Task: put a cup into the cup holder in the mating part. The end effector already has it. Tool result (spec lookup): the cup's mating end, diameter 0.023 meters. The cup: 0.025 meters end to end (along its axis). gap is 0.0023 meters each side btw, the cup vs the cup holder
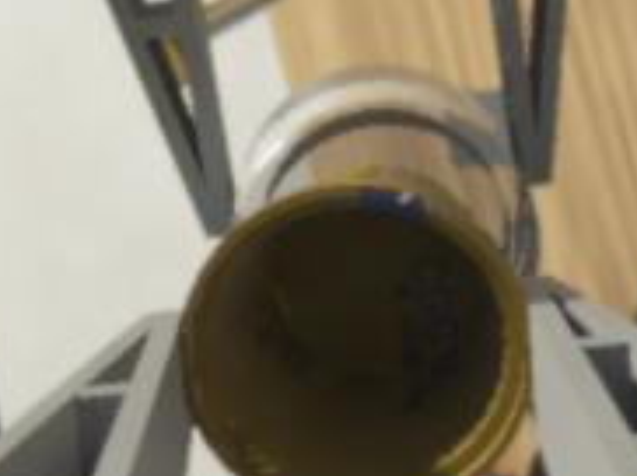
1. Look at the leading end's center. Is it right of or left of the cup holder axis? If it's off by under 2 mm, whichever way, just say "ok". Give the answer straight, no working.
ok
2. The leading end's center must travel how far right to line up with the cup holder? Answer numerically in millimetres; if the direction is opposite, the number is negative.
1
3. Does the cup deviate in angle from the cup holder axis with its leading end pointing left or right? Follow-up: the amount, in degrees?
6° right
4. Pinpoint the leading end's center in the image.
(378, 274)
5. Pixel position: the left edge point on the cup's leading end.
(266, 288)
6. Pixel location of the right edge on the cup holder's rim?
(513, 231)
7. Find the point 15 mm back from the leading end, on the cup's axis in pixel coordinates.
(366, 321)
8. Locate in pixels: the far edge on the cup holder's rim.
(405, 370)
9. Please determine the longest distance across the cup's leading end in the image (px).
226
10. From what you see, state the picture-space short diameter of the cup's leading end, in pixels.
214
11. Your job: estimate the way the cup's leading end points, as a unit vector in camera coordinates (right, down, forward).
[-0.04, -0.22, 0.98]
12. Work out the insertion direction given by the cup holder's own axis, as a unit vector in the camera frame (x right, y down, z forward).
[-0.15, -0.20, 0.97]
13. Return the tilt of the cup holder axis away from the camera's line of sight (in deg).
16
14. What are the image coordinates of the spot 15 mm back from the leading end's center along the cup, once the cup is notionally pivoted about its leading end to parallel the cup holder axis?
(384, 318)
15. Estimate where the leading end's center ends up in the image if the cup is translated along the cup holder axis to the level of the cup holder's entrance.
(374, 247)
